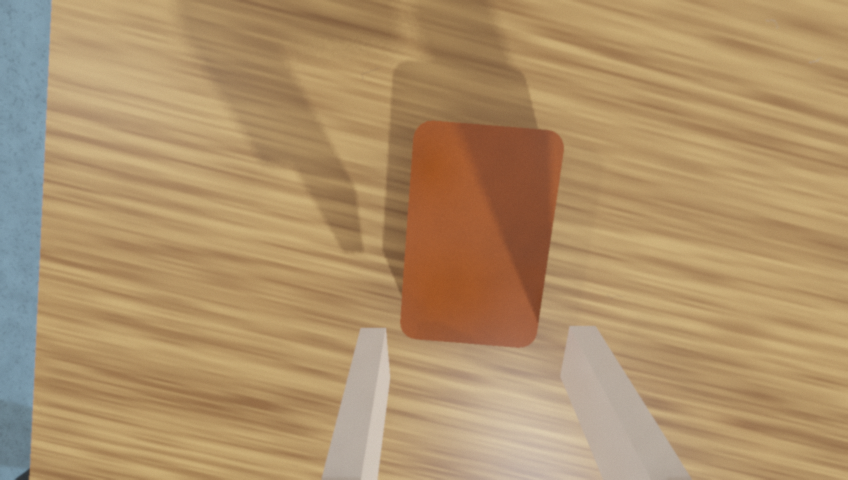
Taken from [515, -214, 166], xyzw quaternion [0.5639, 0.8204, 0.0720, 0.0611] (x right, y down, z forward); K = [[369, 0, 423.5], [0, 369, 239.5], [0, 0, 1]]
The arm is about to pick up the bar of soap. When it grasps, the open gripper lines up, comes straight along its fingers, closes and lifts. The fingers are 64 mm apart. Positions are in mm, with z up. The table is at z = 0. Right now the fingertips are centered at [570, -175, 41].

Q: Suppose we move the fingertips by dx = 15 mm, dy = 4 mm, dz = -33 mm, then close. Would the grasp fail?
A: Yes

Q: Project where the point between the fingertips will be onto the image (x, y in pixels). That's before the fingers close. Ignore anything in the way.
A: [462, 347]
